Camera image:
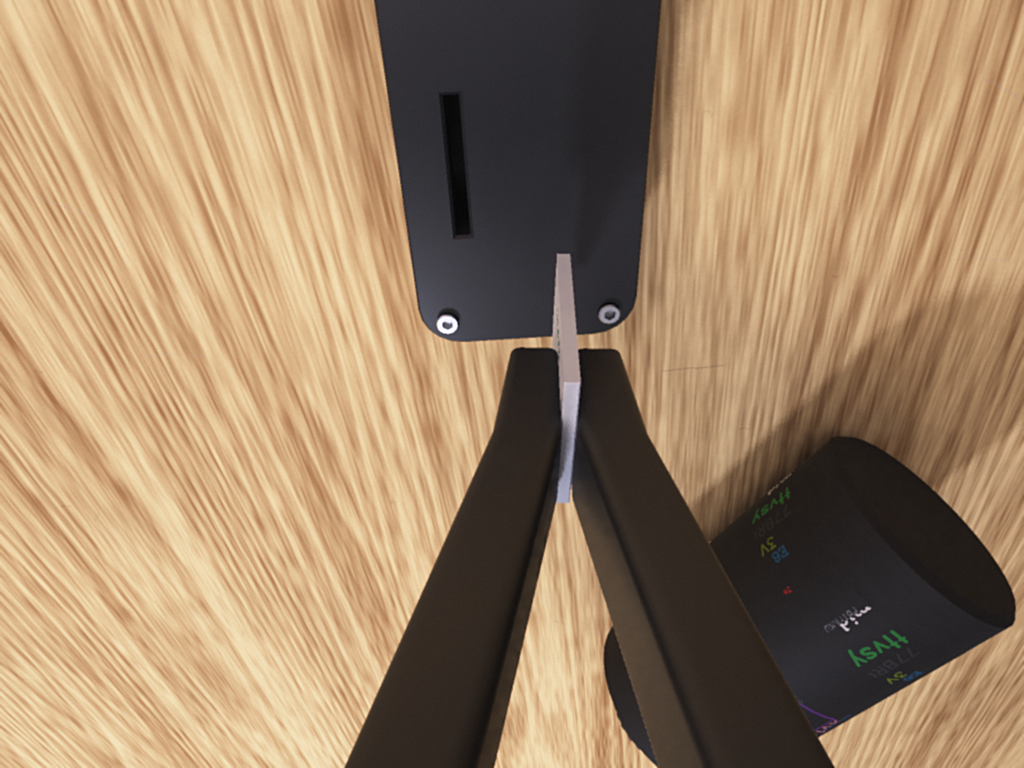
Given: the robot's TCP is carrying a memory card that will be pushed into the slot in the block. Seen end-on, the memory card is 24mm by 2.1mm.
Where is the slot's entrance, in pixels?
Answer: [457, 170]
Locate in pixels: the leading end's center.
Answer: [559, 313]
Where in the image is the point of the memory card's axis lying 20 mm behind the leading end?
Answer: [563, 390]
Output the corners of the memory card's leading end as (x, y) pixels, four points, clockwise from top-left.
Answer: [556, 253], [569, 253], [562, 367], [550, 367]
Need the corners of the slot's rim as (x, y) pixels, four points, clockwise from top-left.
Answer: [442, 95], [459, 95], [470, 235], [456, 236]
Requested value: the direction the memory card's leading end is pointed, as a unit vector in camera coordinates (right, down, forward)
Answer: [0.02, -0.66, 0.75]
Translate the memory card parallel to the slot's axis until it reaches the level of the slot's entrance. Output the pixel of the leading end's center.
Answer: [551, 272]
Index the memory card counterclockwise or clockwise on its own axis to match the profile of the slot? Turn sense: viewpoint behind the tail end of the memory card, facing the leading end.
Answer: Counterclockwise
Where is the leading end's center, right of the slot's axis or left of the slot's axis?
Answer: Right
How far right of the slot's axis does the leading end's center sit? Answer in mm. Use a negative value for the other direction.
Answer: 14.9
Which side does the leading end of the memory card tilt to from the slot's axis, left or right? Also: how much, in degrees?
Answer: 4 degrees right
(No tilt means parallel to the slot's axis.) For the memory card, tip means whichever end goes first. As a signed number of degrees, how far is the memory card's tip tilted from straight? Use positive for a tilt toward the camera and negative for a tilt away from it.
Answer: +3°
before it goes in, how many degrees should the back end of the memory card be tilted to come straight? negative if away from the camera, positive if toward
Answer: +3°
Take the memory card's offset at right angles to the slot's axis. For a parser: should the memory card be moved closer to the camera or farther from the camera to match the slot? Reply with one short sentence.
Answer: It should be moved closer to the camera.
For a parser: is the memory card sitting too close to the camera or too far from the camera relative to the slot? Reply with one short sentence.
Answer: It is too far from the camera.
